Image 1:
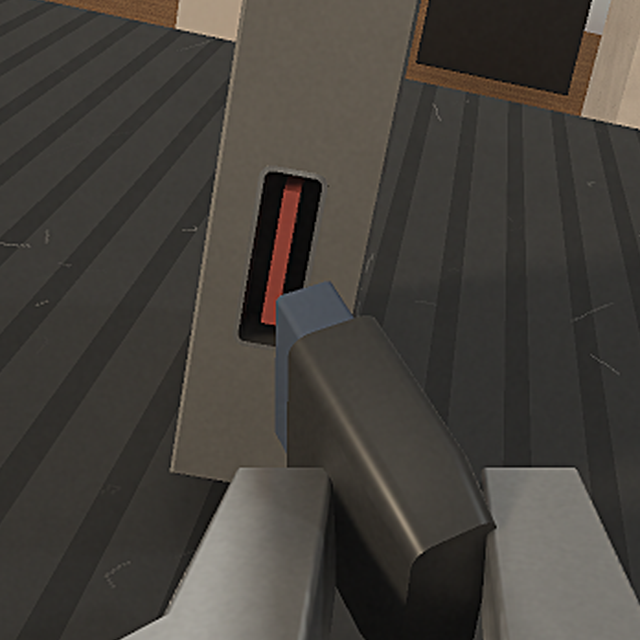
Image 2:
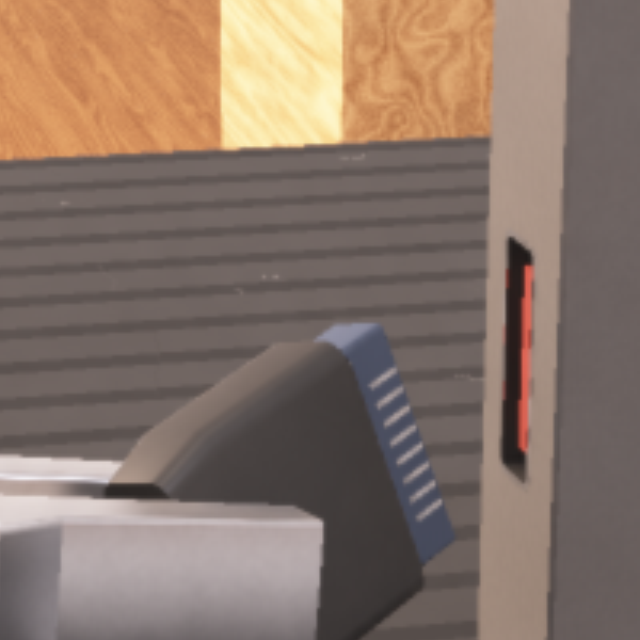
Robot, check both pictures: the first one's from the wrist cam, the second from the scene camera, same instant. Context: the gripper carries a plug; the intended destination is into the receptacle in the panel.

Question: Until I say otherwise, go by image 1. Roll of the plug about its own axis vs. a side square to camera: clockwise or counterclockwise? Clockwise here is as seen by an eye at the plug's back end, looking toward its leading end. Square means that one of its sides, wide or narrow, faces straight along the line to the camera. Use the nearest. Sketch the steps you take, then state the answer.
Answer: Across its leading end, its midline runs from [274, 368] to [327, 350]
Square to the camera, that would run from [276, 374] to [326, 344]
So it's rolled about 20° clockwise
So: clockwise

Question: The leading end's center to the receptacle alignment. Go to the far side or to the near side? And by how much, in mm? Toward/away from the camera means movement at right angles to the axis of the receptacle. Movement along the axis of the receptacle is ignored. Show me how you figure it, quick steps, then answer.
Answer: Image 1: leading end at [301, 359], receptacle at [279, 262]
Image 2: leading end at [396, 433], receptacle at [517, 361]
Let g be the gap along the axis, d the offset away from image 1's camera, and s the offset to the right in image 1
s ≈ 4.7 mm
In image 1 it looks 8.9 mm out along the axis: 0.45 g + 0.89 d - 0.04 s = 8.9
In image 2 it looks 11.0 mm out along the axis: 0.94 g + 0.13 d - 0.32 s = 11.0
Solving: g = 12.8 mm, d = 3.7 mm
So: near side, 3.7 mm

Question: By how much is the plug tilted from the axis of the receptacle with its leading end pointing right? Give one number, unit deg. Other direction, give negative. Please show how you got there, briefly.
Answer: Leading end at [301, 359]
20 mm back along its center line: [391, 515]
If it were straight, that would be at [276, 482]
The difference has a component of 124.1 px right
At about 11.42 px/mm, that's 124.1 / 11.42 = 10.9 mm
Its back end leans asin(10.9 / 20) = 33° that way, so its leading end points left
So: -33

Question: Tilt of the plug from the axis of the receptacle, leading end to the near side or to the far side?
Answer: near side

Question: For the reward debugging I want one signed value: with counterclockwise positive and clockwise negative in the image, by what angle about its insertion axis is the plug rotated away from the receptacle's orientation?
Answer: 11°

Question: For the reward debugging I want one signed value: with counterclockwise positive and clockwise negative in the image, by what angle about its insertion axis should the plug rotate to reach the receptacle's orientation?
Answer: -11°

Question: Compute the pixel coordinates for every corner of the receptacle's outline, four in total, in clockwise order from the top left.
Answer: [265, 169], [323, 180], [291, 349], [236, 339]

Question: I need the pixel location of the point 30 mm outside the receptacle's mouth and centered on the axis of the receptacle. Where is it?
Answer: [235, 415]

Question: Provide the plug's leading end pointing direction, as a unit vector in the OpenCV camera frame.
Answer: [-0.48, -0.56, 0.68]

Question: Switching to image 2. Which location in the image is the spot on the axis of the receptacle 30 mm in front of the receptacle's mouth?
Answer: [188, 391]

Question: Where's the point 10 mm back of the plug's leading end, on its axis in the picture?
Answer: [325, 486]

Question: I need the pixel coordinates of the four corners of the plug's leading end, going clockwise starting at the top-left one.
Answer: [332, 323], [383, 321], [459, 541], [409, 540]

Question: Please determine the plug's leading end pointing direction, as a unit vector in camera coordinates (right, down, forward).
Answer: [0.58, -0.53, 0.62]

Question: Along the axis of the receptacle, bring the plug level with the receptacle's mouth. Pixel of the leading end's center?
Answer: [534, 419]

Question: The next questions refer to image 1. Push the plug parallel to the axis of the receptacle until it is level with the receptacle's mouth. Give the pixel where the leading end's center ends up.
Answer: [313, 300]

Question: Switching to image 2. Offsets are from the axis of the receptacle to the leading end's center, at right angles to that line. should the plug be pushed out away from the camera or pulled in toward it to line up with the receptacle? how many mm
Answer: pushed out away from the camera, 2.9 mm

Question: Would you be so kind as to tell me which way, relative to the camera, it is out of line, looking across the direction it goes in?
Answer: Toward the camera
